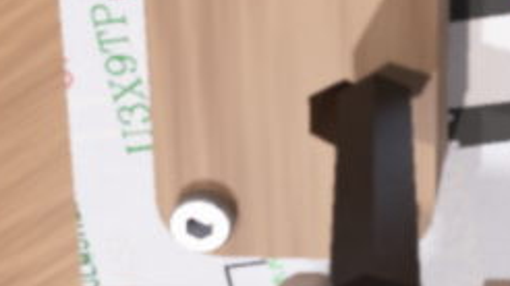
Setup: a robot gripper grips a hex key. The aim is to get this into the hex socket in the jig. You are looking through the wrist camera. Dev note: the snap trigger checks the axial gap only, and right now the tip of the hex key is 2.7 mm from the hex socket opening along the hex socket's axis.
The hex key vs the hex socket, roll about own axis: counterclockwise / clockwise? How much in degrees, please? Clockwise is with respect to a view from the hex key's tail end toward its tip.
Counterclockwise, 2°

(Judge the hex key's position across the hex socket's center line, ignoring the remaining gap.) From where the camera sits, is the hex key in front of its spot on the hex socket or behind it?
in front

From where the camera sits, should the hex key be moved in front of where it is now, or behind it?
behind

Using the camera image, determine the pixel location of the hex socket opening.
(345, 115)

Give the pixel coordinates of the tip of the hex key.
(375, 106)

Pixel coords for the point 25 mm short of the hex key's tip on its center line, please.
(375, 258)

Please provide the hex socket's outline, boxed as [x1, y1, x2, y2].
[308, 80, 382, 151]

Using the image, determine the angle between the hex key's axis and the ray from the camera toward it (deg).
31°

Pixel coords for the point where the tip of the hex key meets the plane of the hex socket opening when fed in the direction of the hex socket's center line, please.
(379, 93)
